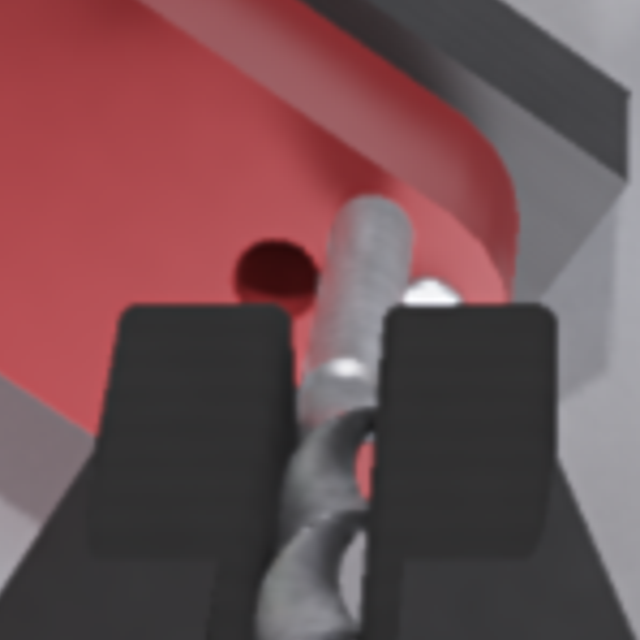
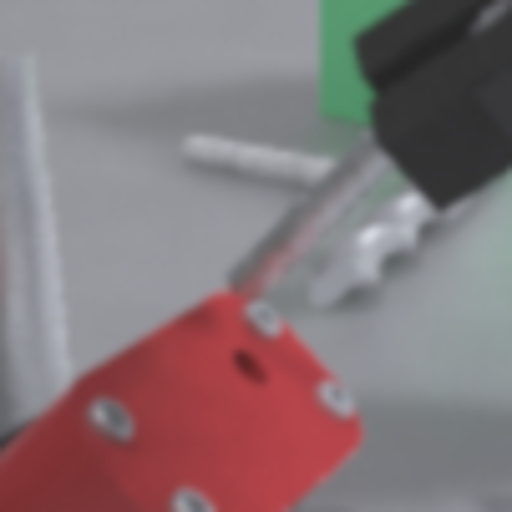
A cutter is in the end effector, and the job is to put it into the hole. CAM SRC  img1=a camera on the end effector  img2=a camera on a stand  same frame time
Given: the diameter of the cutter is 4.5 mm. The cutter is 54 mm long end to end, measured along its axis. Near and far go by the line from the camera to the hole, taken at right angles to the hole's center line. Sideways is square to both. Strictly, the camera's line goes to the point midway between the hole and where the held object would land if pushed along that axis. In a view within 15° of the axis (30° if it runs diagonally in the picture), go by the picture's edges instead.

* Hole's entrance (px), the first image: (276, 281)
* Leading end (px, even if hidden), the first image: (372, 233)
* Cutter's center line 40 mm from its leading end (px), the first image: (320, 550)
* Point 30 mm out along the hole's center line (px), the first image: (213, 505)
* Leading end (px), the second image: (240, 290)
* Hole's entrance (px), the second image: (251, 367)
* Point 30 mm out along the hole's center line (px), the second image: (442, 182)
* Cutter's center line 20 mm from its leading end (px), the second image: (364, 164)
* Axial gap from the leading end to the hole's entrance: 4.1 mm
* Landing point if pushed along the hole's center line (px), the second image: (215, 314)
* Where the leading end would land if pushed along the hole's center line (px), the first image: (377, 208)

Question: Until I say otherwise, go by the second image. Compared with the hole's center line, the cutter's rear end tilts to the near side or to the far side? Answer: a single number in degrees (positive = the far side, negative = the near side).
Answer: 1

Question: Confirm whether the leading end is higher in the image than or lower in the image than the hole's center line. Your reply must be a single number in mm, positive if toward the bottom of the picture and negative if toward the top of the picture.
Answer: -6.6

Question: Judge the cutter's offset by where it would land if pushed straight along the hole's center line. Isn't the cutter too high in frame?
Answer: Yes
